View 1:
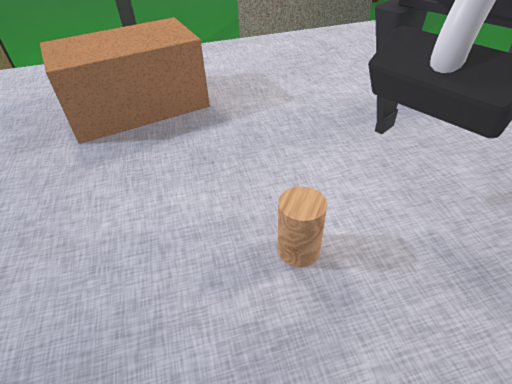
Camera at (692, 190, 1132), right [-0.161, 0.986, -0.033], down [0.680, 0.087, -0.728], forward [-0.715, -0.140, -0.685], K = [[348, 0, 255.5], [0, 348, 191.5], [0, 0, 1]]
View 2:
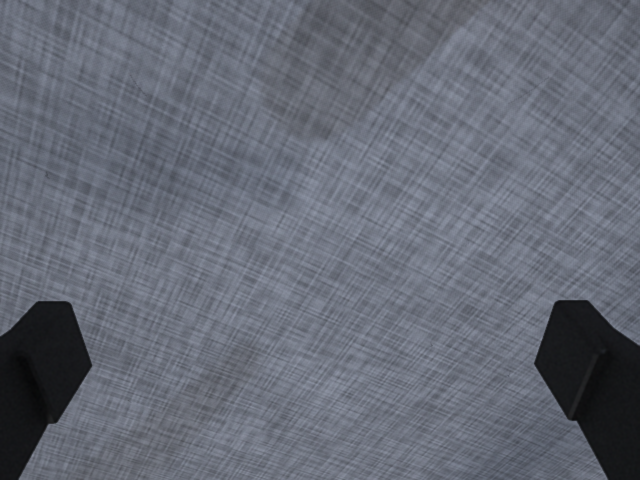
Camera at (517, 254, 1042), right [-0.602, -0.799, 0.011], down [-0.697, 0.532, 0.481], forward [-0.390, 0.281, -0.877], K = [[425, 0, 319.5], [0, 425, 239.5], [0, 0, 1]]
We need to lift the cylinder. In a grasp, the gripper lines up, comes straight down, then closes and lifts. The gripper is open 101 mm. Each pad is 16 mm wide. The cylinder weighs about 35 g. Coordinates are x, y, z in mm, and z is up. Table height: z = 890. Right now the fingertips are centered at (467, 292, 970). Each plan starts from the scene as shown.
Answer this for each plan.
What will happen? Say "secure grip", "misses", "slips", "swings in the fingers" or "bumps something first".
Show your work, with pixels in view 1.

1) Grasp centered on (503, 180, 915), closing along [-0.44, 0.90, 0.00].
Open fingertips: (230, 241) and (346, 212)
Their height above the table: 25 mm
Way in: clear.
The fingers overlap it by 32 mm from their tips.
Width at the pads: 35 mm
Once gripped, the pads press on it head-on.
Weight: about 35 g
Center of mass: (300, 227), 7 mm horizontally from the middle of where it's gripped
The pads can hold that.
Answer: secure grip

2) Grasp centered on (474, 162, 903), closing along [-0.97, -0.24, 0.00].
Open fingertips: (267, 173) and (280, 254)
Their height above the table: 13 mm
Way in: a finger hits the cylinder at (293, 217).
Answer: bumps something first

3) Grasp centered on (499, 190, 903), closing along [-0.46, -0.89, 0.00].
Open fingertips: (254, 208) and (358, 261)
Their height above the table: 13 mm
Way in: clear.
The fingers overlap it by 44 mm from their tips.
Width at the pads: 35 mm
Once gripped, the pads press on it head-on.
Weight: about 35 g
Center of mass: (300, 227), 8 mm horizontally from the middle of where it's gripped
The pads can hold that.
Answer: secure grip

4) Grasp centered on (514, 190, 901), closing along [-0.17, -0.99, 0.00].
Open fingertips: (243, 234) and (364, 265)
Their height above the table: 11 mm
Way in: clear.
The fingers overlap it by 46 mm from their tips.
Width at the pads: 35 mm
Once gripped, the pads press on it head-on.
Weight: about 35 g
Center of mass: (300, 227), 8 mm horizontally from the middle of where it's gripped
The pads can hold that.
Answer: secure grip

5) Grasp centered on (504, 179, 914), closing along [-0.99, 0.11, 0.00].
Open fingertips: (275, 279) and (300, 187)
Their height above the table: 24 mm
Way in: clear.
The fingers overlap it by 33 mm from their tips.
Width at the pads: 35 mm
Once gripped, the pads press on it about 5° from head-on.
Weight: about 35 g
Center of mass: (300, 227), 10 mm horizontally from the middle of where it's gripped
The pads can hold that.
Answer: secure grip

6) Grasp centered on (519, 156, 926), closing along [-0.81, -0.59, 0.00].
Open fingertips: (231, 190) and (292, 278)
Their height above the table: 36 mm
Way in: clear.
Between the pads: nothing. They close 7 mm to the side of it.
Answer: misses
